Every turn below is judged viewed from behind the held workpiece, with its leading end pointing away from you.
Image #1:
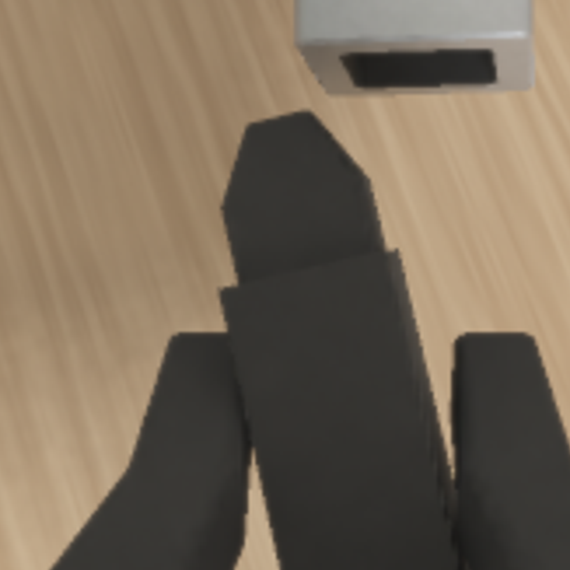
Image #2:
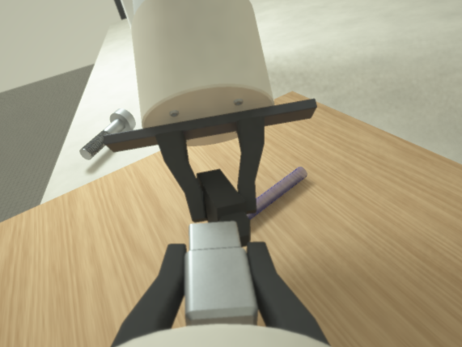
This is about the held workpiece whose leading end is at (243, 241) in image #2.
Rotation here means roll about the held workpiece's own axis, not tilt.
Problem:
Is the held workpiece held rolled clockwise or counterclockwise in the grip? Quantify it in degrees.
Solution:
Counterclockwise, 5 degrees
